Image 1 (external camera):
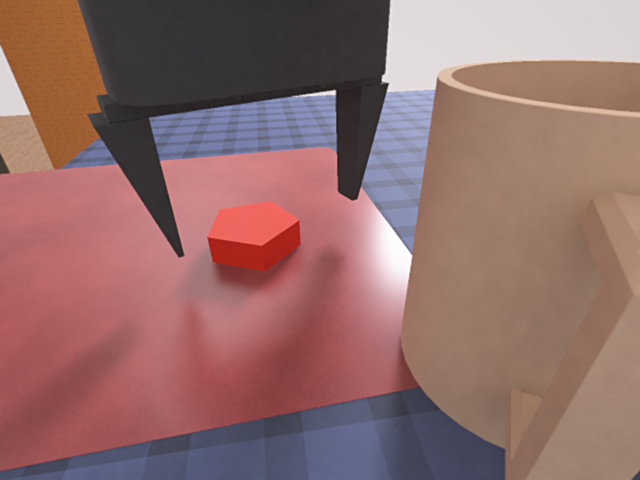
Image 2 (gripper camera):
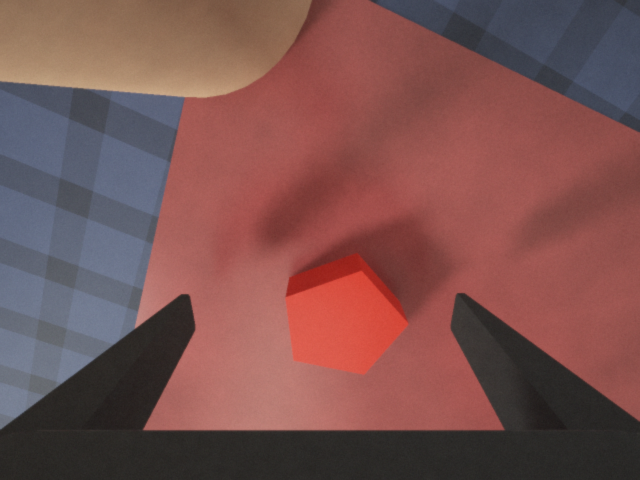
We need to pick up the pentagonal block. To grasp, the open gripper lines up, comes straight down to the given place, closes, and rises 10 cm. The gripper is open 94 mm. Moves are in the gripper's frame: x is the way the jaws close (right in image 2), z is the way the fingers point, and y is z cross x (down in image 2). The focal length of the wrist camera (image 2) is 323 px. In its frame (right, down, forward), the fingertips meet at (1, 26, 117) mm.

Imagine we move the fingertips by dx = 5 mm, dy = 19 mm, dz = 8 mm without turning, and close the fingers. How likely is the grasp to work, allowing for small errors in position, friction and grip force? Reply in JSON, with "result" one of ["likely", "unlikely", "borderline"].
{"result": "likely"}
